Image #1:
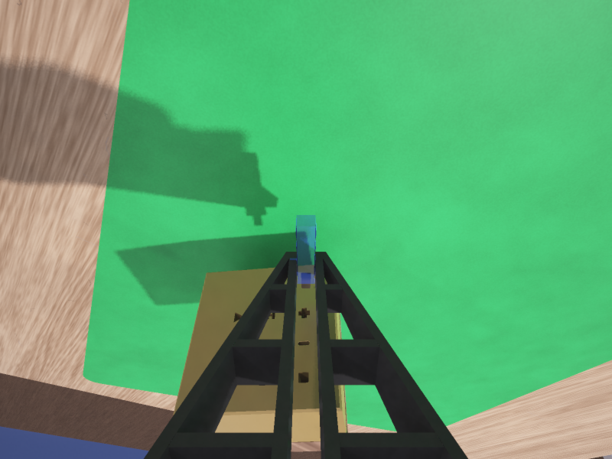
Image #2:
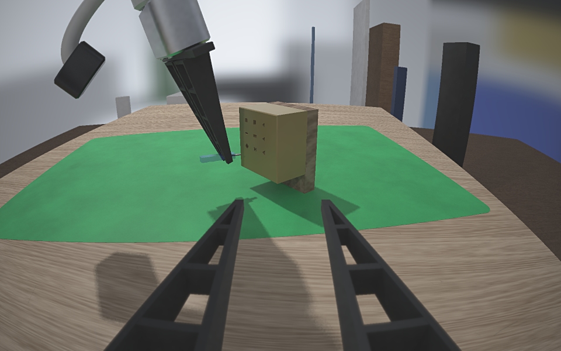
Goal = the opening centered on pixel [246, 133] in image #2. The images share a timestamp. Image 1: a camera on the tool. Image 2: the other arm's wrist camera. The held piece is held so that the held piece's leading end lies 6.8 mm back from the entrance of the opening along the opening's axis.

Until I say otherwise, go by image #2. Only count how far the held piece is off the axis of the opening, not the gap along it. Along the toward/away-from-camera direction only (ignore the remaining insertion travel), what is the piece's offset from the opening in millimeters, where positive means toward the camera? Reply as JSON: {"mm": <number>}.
{"mm": -8}

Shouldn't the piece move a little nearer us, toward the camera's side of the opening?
Yes

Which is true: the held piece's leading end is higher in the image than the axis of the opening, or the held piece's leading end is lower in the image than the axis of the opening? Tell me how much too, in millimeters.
Lower, 18 mm

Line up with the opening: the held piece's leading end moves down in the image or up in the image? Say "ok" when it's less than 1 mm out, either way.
Up

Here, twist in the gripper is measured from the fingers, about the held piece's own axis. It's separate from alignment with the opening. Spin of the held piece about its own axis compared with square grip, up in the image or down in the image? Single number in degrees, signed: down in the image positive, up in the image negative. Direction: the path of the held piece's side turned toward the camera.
0.0

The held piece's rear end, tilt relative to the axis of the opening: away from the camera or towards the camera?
Away

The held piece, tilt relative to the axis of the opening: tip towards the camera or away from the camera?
Towards

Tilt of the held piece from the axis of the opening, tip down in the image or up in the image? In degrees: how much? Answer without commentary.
Down, 6.3°

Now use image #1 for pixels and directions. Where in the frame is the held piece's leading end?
(306, 287)

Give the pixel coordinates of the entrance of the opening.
(303, 343)

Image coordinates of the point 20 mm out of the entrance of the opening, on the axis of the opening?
(295, 314)

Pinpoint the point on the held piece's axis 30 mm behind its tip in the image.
(306, 240)

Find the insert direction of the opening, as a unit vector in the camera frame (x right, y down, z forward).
[0.13, 0.68, 0.72]

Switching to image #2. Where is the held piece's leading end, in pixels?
(240, 154)

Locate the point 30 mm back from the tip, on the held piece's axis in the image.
(211, 158)

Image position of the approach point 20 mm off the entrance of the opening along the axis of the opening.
(228, 137)

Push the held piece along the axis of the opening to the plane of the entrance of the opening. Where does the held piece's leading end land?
(246, 152)

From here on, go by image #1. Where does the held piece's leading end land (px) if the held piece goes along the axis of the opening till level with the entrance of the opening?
(308, 296)
